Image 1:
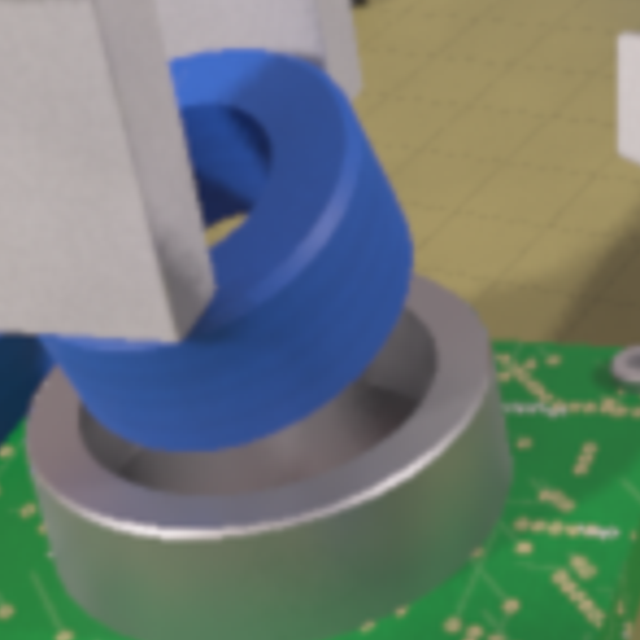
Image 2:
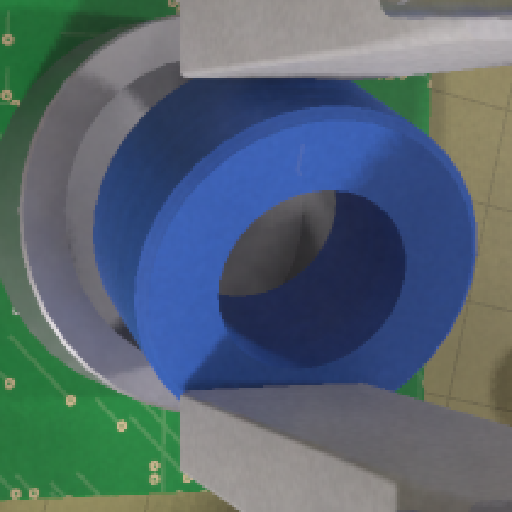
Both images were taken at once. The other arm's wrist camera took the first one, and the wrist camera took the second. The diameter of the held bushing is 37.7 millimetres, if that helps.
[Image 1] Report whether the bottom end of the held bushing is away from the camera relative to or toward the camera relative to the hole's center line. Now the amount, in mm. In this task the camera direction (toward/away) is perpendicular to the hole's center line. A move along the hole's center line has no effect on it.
0 mm
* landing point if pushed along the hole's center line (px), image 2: (212, 212)
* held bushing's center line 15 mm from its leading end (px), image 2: (304, 272)
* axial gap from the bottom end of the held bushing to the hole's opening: 11 mm
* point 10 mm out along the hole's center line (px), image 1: (239, 297)
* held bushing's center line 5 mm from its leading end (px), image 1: (220, 261)

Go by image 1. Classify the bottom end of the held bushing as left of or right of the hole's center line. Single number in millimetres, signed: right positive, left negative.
0
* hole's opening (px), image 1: (257, 381)
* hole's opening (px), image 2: (212, 212)
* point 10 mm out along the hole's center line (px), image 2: (249, 215)

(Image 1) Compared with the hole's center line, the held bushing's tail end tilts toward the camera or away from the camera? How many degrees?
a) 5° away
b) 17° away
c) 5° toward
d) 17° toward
d

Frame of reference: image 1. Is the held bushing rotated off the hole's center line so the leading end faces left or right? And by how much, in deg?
right, 13°

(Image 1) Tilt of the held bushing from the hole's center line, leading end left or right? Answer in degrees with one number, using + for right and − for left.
13
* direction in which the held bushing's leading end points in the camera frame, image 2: [-0.18, -0.36, 0.92]
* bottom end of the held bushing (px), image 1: (238, 292)
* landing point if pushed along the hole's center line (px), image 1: (257, 381)
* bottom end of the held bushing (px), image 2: (251, 215)

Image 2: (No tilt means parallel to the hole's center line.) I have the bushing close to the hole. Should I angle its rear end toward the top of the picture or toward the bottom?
Top
